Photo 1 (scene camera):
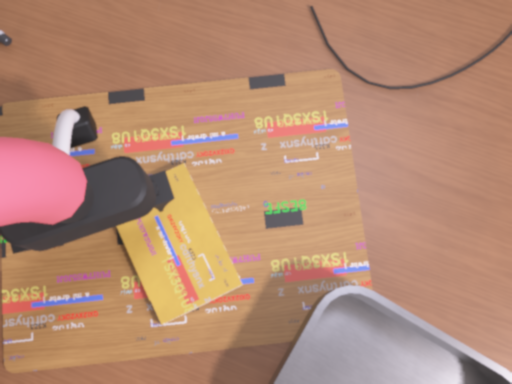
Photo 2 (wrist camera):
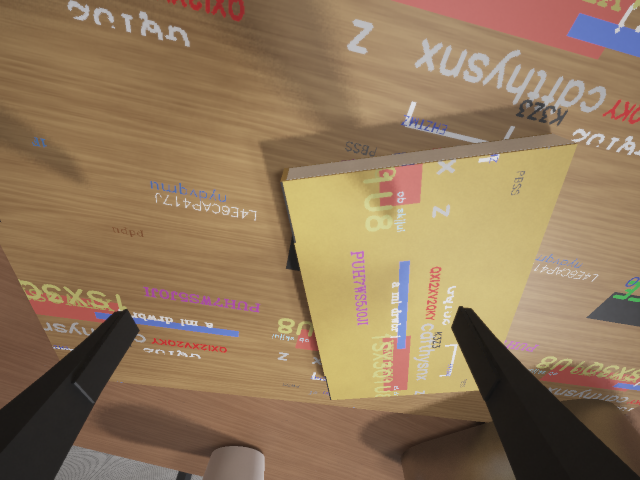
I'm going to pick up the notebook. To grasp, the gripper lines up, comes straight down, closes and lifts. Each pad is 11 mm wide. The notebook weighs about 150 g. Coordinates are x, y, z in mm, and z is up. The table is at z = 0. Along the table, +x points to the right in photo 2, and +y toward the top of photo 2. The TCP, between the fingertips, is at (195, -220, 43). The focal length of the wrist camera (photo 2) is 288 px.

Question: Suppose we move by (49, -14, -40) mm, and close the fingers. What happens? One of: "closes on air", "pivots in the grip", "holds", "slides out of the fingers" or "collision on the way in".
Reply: holds

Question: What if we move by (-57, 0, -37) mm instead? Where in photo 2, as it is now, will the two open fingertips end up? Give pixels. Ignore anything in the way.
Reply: (47, 250) and (287, 248)
